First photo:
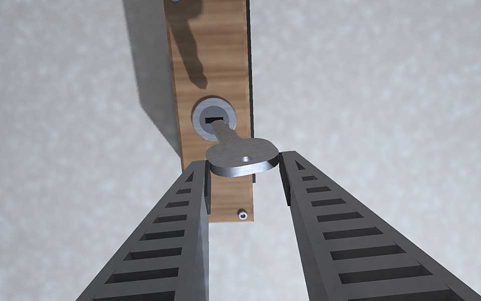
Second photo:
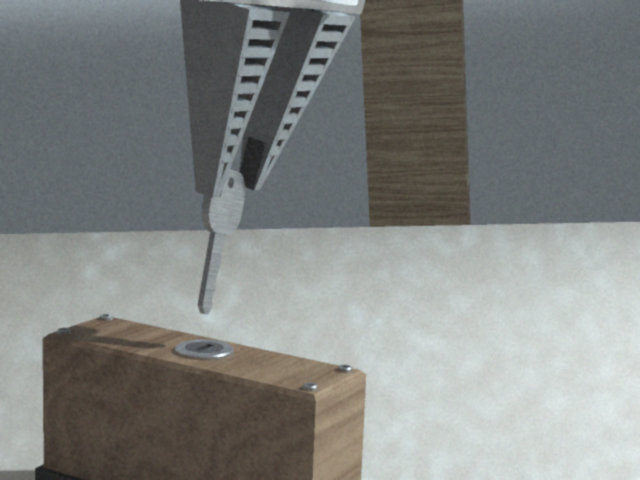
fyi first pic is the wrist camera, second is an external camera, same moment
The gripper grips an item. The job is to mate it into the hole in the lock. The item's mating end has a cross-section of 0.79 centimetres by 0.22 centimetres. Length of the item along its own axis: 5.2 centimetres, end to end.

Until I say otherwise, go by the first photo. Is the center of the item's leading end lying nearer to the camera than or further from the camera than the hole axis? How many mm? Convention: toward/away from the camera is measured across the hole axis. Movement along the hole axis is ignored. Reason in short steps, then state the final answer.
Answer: The first photo: leading end at (218, 122), hole at (214, 120)
The second photo: leading end at (204, 313), hole at (204, 347)
Let g be the gap along the axis, d the offset away from the first photo's camera, and s the offset to the right in the first photo
s ≈ 2.0 mm
In the first photo it looks 0.5 mm out along the axis: 0.29 g + 0.96 d - 0.02 s = 0.5
In the second photo it looks 11.9 mm out along the axis: 0.96 g - 0.23 d + 0.18 s = 11.9
Solving: g = 11.3 mm, d = -2.9 mm
Answer: 2.9 mm nearer

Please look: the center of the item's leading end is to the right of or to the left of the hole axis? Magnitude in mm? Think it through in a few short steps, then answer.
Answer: Leading end at (218, 122), hole at (214, 120)
Gap along the axis ≈ 11.4 mm
Pushed straight in, it lands at (219, 115)
Its miss has a component of 4.3 px to the right
Scale that way ≈ 2.18 px/mm
Offset = 4.3 / 2.18 = 2.0 mm
Answer: 2.0 mm right

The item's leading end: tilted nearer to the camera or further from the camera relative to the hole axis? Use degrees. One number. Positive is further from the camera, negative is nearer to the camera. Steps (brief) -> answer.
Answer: Leading end at (218, 122)
50 mm back along its center line: (249, 166)
If it were straight, that would be at (208, 169)
The difference has a component of 10.2 px nearer to the camera
At about 2.94 px/mm, that's 10.2 / 2.94 = 3.5 mm
Its tail end leans asin(3.5 / 50) = 4° that way, so its leading end points further from the camera
Answer: 4

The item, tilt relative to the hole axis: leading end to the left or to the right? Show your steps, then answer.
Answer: Leading end at (218, 122)
50 mm back along its center line: (249, 166)
If it were straight, that would be at (208, 169)
The difference has a component of 39.6 px to the right
At about 3.2 px/mm, that's 39.6 / 3.2 = 12.4 mm
Its tail end leans asin(12.4 / 50) = 14° that way, so its leading end points to the left
Answer: left
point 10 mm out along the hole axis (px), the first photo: (212, 126)
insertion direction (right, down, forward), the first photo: [0.01, -0.36, 0.93]
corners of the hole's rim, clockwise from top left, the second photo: (194, 349), (207, 343), (214, 345), (200, 351)
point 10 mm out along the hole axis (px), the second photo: (204, 320)
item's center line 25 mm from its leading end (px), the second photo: (216, 244)
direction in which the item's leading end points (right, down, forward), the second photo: [-0.17, 0.99, -0.02]
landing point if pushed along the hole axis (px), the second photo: (203, 344)
